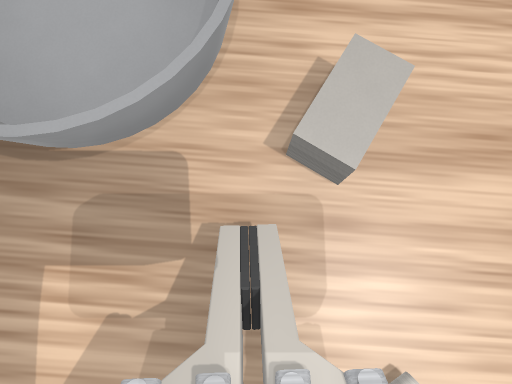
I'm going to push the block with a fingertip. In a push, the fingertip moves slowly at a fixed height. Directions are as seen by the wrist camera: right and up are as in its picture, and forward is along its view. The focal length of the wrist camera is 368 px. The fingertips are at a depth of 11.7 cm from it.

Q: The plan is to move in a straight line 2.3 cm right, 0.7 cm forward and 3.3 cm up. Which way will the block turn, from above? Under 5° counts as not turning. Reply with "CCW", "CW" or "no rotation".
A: no rotation

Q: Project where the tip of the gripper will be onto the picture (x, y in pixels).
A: [318, 145]

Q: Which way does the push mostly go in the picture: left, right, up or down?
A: up

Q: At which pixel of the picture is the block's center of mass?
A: [346, 113]

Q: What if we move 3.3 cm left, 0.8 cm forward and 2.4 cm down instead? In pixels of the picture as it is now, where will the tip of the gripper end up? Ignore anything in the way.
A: [152, 315]

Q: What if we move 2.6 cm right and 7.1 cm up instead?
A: [329, 21]

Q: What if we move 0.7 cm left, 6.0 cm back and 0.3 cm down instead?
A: [193, 326]

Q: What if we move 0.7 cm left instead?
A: [227, 247]

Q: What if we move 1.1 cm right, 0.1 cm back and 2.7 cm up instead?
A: [284, 162]
